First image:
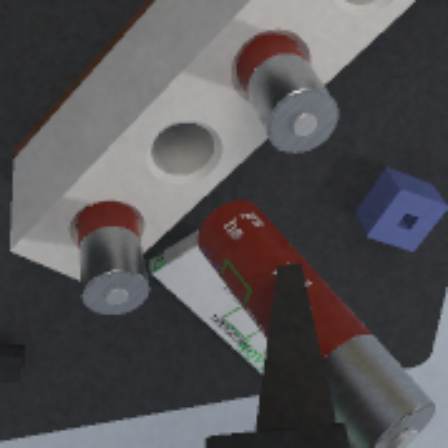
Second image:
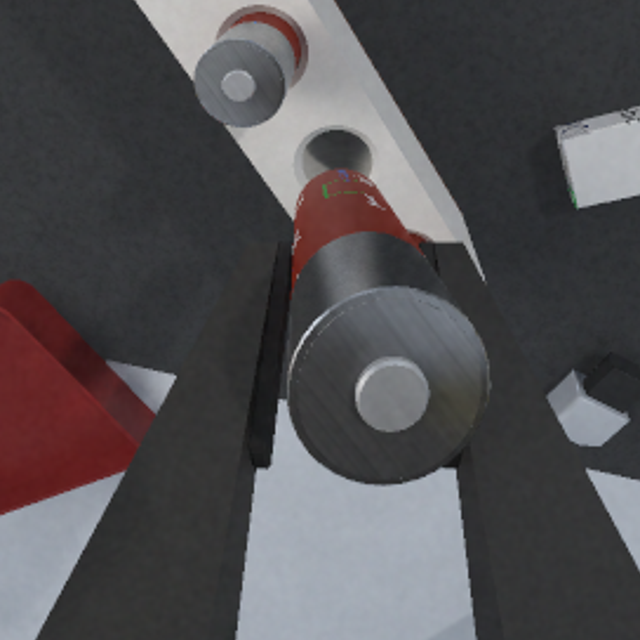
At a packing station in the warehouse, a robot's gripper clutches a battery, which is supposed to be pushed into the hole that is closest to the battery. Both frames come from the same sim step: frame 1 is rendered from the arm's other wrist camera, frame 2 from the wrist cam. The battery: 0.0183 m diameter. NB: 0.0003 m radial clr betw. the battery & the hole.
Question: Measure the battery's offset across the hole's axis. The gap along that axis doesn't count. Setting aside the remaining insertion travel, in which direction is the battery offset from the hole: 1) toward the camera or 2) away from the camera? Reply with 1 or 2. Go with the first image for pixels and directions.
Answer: 2

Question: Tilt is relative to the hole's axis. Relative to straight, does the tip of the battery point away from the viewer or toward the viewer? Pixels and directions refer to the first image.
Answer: toward

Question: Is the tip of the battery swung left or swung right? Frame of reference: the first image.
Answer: It's swung left.

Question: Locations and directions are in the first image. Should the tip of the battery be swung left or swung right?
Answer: It should be swung right.

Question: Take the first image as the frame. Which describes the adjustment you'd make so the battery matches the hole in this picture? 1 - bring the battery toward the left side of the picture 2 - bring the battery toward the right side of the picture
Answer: 1

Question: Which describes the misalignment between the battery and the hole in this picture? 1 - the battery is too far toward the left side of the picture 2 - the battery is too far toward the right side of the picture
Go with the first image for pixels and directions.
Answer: 2
